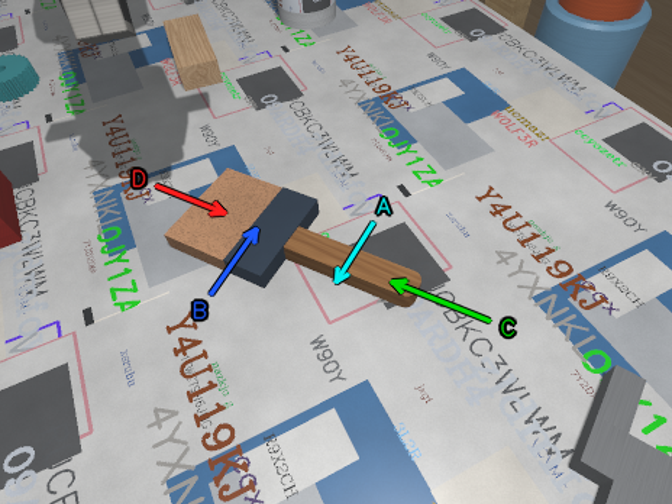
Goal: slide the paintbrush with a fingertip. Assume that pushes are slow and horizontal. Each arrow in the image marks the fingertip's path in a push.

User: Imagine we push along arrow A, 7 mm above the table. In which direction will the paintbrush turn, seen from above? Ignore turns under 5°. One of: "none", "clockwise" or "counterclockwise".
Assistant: clockwise
